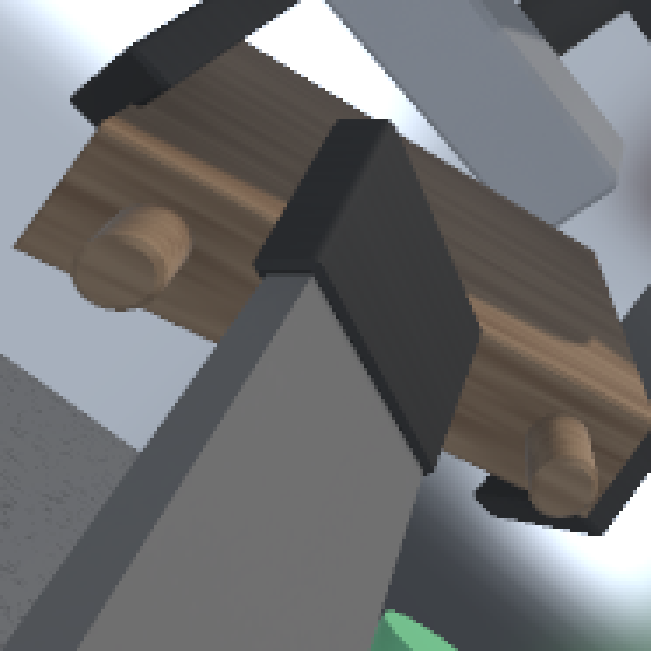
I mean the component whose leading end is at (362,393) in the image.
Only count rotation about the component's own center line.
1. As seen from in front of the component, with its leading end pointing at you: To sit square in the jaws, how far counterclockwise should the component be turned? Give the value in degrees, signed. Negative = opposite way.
-19
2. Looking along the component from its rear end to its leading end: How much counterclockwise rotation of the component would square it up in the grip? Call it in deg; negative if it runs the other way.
+19
